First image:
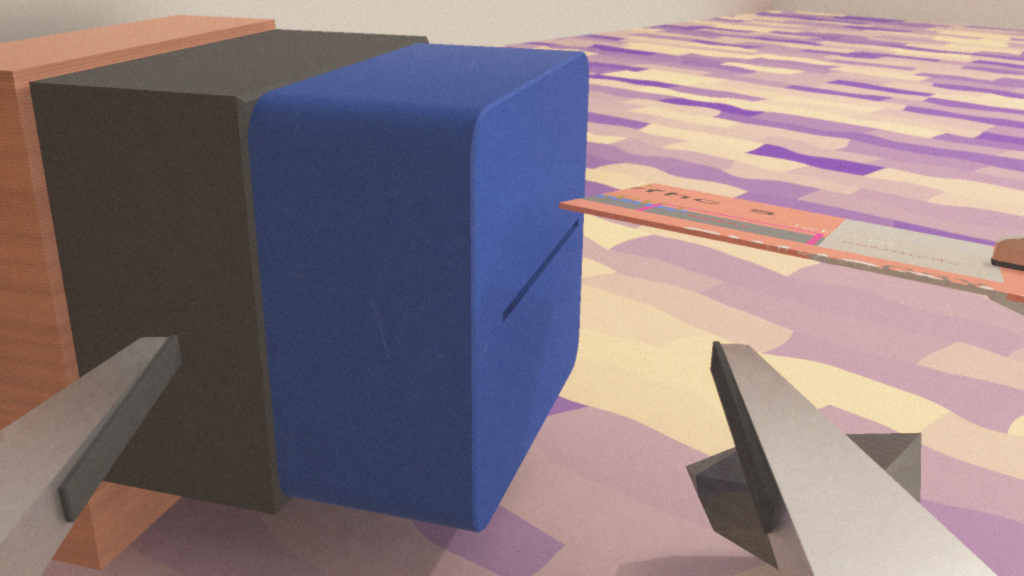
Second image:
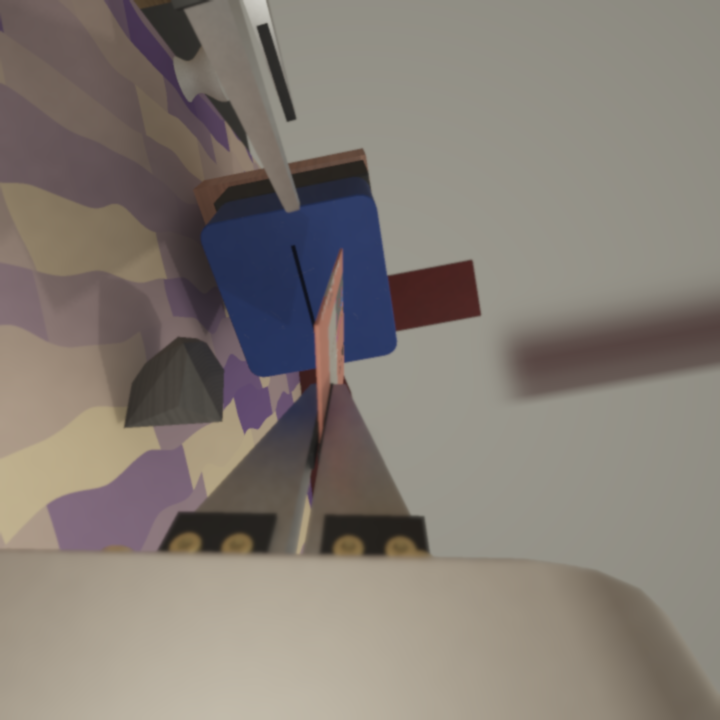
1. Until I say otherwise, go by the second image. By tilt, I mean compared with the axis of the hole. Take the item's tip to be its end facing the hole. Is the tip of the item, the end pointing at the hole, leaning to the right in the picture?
Yes
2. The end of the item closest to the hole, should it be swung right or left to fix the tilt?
It should be swung left.
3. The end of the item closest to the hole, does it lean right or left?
It leans right.
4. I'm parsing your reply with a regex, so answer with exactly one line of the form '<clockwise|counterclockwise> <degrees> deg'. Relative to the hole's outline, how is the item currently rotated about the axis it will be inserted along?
clockwise 10.2 deg
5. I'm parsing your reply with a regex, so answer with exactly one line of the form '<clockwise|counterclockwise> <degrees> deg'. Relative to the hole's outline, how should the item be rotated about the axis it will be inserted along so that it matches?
counterclockwise 10.2 deg
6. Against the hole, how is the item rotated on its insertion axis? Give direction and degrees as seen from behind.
Clockwise 10.2°
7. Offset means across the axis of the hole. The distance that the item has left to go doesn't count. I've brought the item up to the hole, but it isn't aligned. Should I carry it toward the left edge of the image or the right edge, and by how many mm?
The left edge, 14.3 mm
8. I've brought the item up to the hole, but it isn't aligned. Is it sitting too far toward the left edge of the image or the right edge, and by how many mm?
The right edge, 14.3 mm
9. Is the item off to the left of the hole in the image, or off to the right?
It's off to the right.
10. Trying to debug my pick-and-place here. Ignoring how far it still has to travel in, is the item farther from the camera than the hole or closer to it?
Closer
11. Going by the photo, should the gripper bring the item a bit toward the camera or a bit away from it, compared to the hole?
A bit away from the camera, 2.0 mm.
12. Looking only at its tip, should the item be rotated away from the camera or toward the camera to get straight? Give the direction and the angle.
Toward the camera, 7.6°
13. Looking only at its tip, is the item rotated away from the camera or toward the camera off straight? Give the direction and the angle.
Away from the camera, 7.6°
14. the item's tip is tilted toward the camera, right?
no
